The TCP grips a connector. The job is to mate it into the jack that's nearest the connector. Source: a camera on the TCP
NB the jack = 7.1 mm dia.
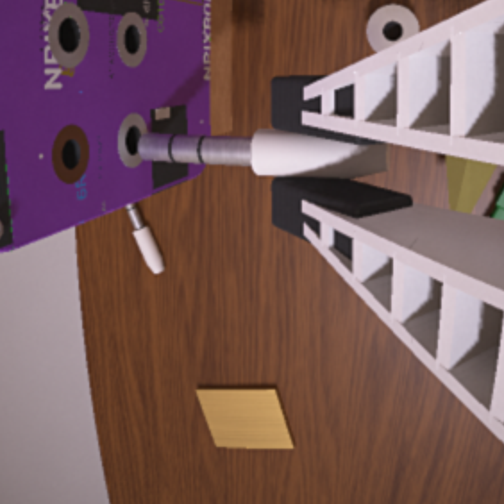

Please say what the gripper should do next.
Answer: Move the connector 1.2 mm up in the image and 2.1 mm toward the camera. Then slide it straight in.
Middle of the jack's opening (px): (133, 140)
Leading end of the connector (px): (142, 146)
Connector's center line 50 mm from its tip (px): (351, 154)
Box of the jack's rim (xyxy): [124, 125, 141, 155]
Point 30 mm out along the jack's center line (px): (251, 148)
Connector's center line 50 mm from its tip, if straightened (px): (351, 158)
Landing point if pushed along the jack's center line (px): (137, 145)
